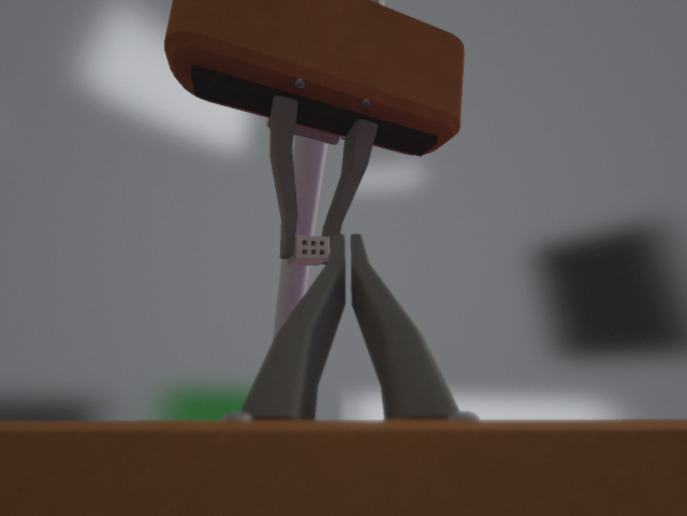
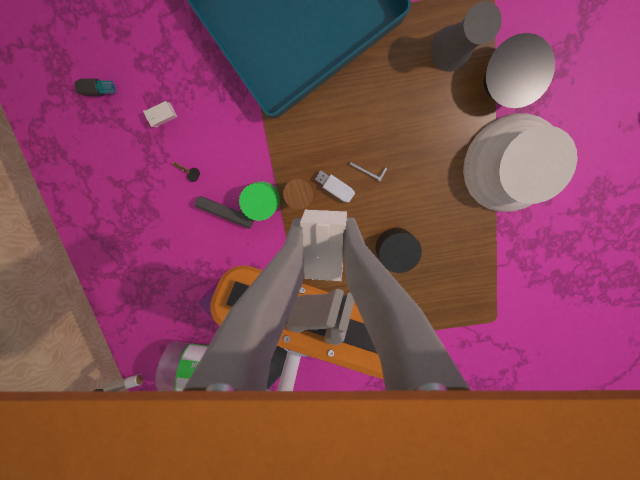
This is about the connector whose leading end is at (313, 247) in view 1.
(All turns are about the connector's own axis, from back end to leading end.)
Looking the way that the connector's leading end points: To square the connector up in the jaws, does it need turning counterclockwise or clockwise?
Counterclockwise
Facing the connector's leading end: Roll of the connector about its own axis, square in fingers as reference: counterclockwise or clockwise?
Counterclockwise
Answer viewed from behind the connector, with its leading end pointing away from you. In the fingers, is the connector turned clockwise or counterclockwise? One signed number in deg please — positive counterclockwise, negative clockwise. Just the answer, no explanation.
-6.6
